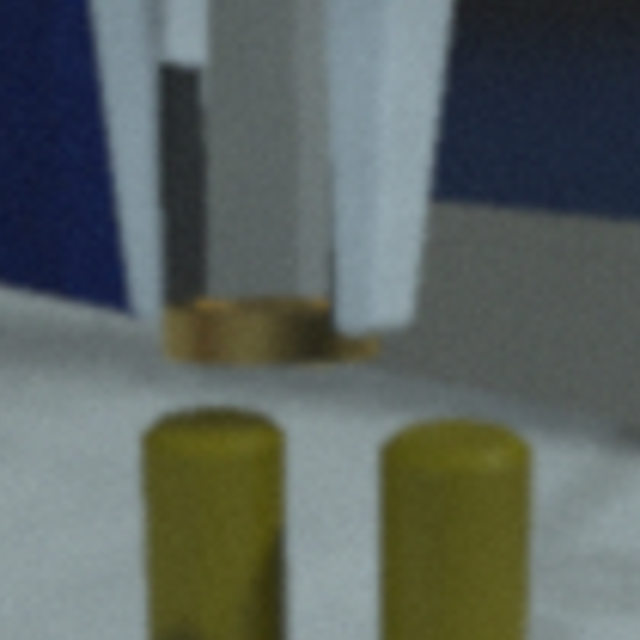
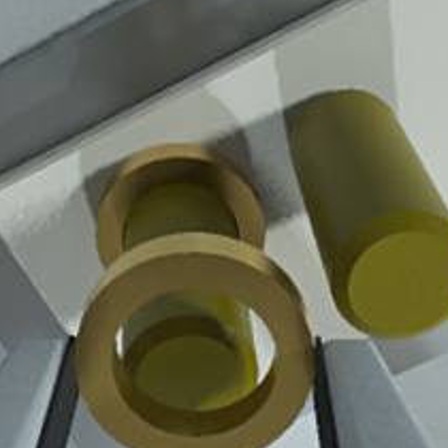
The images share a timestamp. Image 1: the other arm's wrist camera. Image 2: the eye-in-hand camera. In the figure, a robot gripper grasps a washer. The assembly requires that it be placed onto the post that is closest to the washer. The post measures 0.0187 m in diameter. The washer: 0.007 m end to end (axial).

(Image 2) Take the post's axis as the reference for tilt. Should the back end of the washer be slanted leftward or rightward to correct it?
It should be slanted rightward.
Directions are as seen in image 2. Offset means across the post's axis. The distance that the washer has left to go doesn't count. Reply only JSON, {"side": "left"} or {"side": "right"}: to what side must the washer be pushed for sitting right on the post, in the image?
{"side": "left"}
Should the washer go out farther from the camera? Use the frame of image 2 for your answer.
Yes
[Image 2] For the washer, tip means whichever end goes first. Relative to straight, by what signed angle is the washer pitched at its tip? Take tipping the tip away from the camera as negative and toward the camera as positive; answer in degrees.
-5°
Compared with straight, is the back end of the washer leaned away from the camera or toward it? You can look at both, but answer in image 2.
Toward the camera
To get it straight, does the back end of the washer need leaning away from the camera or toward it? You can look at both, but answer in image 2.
Away from the camera
